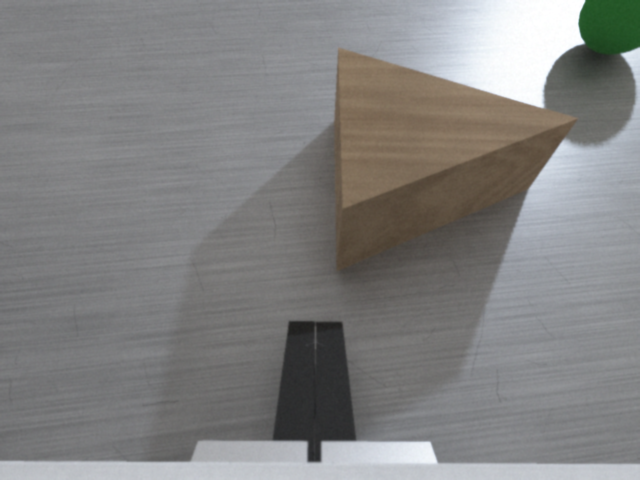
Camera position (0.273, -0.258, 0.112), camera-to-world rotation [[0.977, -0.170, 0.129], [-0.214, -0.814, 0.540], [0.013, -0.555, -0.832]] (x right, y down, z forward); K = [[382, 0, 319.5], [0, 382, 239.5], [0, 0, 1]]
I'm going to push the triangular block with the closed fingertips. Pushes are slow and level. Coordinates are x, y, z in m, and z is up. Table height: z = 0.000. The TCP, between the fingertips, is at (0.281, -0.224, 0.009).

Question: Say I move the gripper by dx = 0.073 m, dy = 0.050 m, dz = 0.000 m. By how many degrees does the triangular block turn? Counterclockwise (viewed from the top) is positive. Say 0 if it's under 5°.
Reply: 11
